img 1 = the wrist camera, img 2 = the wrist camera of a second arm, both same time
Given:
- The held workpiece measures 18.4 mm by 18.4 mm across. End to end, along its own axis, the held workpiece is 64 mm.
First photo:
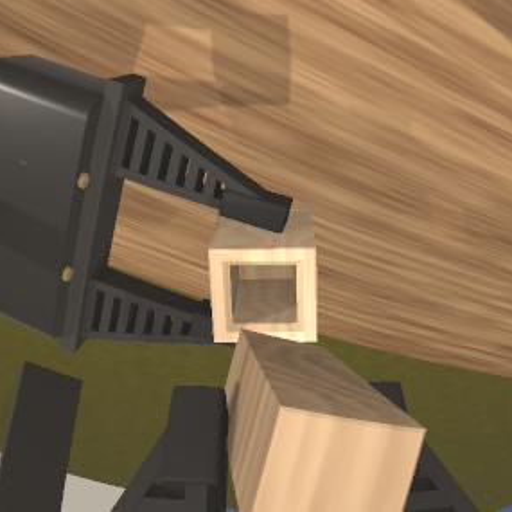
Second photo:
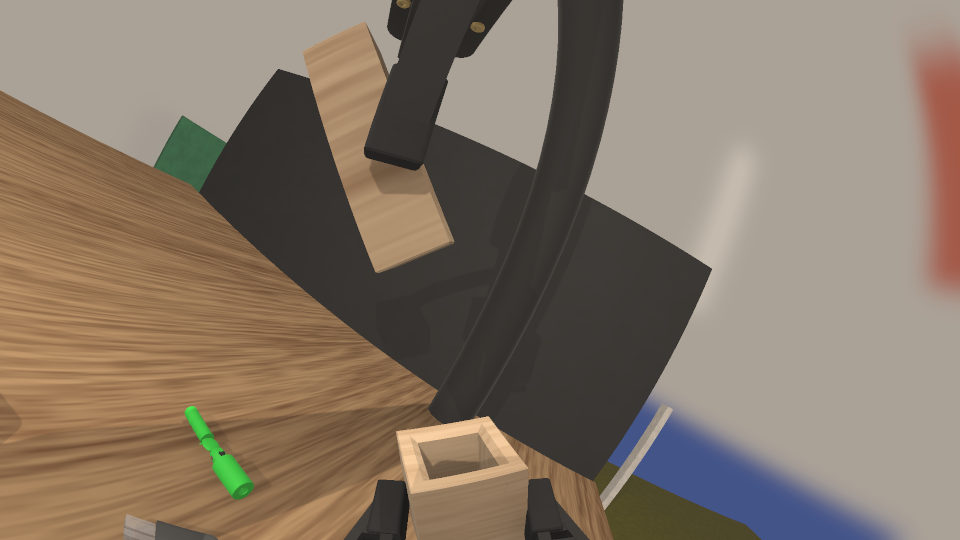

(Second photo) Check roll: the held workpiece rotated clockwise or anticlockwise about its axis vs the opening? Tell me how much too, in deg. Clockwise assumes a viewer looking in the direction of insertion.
17 degrees clockwise
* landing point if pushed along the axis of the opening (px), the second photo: (433, 447)
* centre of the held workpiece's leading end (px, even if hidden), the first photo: (272, 377)
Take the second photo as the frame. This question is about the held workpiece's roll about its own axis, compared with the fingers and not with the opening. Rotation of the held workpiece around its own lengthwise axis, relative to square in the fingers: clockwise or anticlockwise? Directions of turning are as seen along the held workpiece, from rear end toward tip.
clockwise
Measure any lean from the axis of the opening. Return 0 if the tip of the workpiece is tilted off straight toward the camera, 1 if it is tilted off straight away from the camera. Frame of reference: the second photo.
0
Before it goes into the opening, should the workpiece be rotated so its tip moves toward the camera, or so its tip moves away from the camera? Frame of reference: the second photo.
It should be rotated so its tip moves away from the camera.
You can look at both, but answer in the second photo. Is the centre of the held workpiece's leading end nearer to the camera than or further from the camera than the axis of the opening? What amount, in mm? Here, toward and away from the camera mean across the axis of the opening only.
2 mm further
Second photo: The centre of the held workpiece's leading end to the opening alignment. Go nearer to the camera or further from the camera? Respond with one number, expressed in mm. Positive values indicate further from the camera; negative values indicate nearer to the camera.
-2
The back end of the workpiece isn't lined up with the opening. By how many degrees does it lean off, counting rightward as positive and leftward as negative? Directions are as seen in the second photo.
-20°
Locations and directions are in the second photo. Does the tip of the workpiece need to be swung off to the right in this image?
No.
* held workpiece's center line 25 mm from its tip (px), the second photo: (383, 166)
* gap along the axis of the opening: 55 mm
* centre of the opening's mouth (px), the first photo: (263, 297)
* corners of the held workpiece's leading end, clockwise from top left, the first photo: (242, 330), (321, 348), (301, 422), (222, 405)
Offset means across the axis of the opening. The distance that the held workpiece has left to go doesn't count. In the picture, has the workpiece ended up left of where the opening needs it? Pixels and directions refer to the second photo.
Yes
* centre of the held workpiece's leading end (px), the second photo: (418, 257)
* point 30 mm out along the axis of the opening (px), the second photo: (448, 353)
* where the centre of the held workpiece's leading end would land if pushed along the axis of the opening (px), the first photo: (273, 279)
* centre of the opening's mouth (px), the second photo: (455, 449)
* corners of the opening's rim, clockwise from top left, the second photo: (416, 437), (477, 427), (499, 460), (429, 475)
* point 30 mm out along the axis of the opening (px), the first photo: (261, 346)
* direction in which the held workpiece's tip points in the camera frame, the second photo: [0.37, 0.93, 0.08]
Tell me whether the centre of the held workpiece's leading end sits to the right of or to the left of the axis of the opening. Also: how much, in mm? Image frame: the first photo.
3 mm right
